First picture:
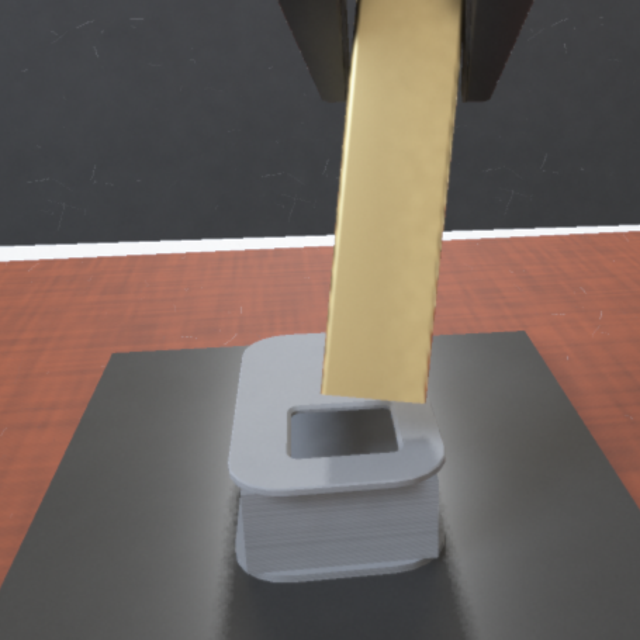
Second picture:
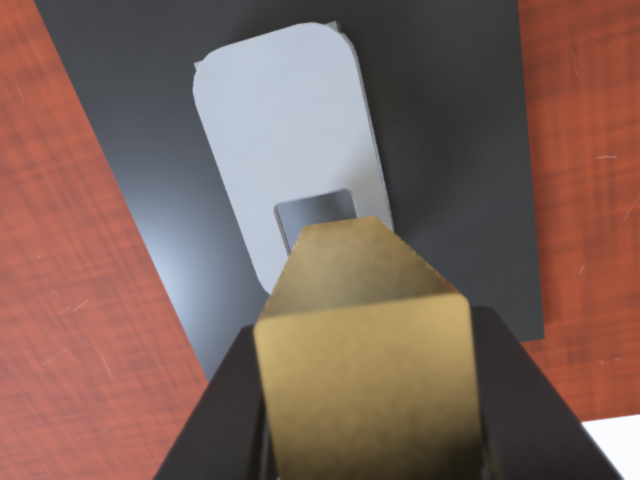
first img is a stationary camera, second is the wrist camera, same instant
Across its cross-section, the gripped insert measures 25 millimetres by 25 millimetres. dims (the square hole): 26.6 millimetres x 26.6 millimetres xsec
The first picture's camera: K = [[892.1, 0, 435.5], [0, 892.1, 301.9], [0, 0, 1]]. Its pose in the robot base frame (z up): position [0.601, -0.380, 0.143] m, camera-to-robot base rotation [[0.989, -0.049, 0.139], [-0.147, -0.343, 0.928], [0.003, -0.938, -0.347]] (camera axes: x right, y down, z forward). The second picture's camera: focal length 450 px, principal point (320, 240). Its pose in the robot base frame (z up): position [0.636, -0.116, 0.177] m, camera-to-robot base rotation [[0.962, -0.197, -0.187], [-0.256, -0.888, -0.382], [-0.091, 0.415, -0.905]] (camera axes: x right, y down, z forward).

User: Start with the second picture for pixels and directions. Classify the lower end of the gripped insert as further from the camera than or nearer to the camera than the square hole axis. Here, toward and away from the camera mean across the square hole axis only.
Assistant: further

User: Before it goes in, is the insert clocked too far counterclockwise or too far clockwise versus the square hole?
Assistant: clockwise

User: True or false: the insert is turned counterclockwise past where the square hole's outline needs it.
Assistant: False

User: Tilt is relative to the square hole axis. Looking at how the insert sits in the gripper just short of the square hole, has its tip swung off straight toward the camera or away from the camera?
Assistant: Its tip has swung 17° away from the camera.

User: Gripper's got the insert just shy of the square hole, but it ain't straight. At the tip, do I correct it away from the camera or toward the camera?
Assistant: Toward

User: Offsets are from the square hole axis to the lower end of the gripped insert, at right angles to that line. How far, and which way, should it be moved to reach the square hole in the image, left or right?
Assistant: 9.1 mm left
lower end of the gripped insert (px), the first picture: (373, 389)
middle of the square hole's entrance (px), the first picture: (343, 427)
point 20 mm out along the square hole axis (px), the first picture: (340, 356)
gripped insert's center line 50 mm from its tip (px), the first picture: (393, 187)
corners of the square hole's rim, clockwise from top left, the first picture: (290, 407), (389, 401), (400, 449), (290, 457)
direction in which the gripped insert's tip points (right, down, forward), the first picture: [-0.10, 0.99, 0.08]
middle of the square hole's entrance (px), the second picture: (321, 233)
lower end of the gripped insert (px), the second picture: (344, 258)
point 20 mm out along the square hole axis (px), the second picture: (315, 258)
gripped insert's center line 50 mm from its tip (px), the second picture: (352, 301)
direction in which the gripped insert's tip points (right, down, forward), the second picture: [0.02, -0.15, 0.99]
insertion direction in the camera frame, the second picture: [0.09, -0.42, 0.91]
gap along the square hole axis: 1.28 cm
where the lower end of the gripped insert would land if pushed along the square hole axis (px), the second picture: (346, 241)
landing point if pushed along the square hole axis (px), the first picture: (374, 435)
